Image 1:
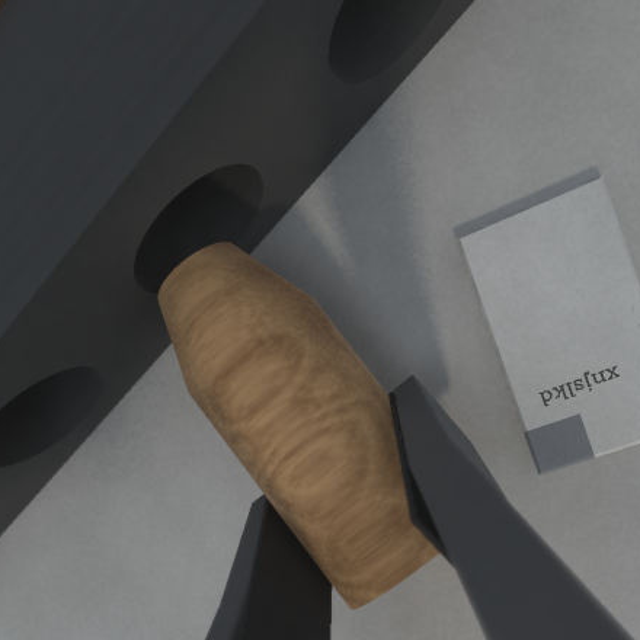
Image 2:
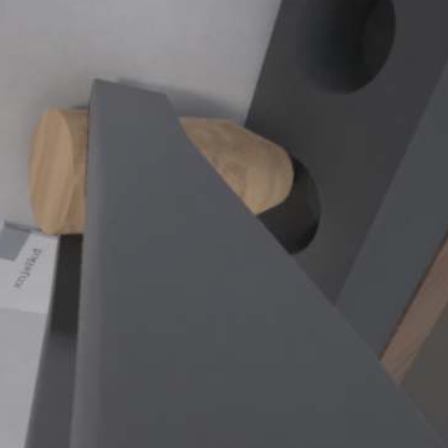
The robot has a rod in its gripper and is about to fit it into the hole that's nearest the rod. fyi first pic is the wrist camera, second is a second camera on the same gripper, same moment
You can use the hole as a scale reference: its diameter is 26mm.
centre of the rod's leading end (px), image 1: [197, 274]
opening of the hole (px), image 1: [200, 232]
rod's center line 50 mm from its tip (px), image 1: [380, 516]
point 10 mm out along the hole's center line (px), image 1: [242, 277]
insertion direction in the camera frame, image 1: [-0.66, -0.74, 0.10]
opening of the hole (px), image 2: [279, 203]
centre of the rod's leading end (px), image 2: [269, 174]
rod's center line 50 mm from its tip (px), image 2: [88, 171]
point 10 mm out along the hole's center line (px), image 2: [247, 207]
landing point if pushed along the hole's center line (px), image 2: [276, 174]
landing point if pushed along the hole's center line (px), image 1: [188, 265]

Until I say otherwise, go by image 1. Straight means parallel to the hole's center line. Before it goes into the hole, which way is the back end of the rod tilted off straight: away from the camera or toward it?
The back end is tilted 2° away from the camera.

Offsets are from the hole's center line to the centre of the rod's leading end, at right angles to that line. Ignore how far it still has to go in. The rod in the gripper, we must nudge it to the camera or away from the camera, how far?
To the camera, 5 mm.

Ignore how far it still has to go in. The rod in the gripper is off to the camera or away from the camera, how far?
Away from the camera, 5 mm.

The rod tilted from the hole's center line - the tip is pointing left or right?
right

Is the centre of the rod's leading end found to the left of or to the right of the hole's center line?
left

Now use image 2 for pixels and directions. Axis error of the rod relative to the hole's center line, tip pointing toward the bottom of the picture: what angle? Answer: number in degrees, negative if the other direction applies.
5
